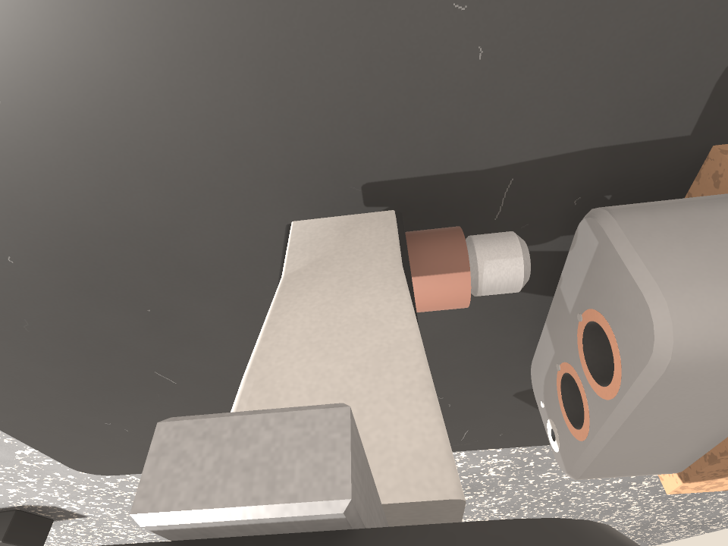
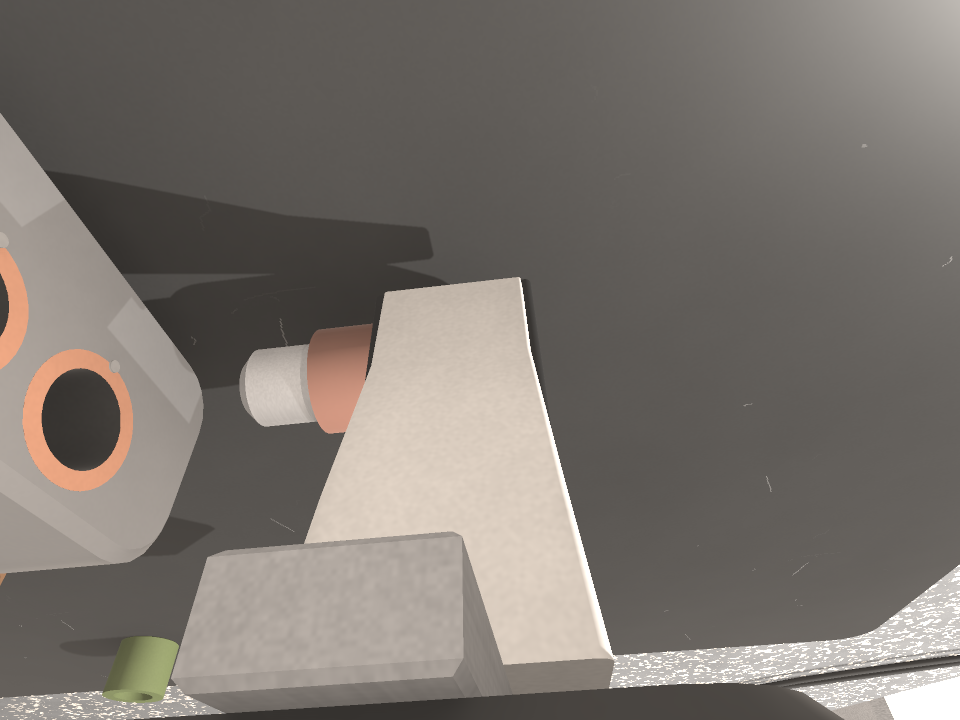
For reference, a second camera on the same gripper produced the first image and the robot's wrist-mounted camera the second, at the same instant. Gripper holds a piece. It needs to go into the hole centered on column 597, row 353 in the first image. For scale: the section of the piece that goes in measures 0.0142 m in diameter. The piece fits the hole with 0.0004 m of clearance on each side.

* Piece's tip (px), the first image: [523, 260]
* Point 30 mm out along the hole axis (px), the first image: [465, 364]
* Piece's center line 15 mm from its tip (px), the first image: [458, 267]
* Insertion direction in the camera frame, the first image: [0.99, -0.10, -0.07]
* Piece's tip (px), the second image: [252, 389]
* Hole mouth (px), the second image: [84, 419]
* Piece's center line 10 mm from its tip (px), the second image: [305, 383]
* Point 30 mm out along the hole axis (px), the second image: [284, 398]
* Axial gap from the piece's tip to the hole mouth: 14.5 mm
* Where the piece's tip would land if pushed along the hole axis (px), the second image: [177, 396]
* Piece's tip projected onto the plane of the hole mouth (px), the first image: [587, 254]
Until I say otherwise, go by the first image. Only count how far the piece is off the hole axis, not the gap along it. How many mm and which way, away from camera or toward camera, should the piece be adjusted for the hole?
3.2 mm away from the camera.
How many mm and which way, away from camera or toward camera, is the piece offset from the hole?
3.2 mm toward the camera.
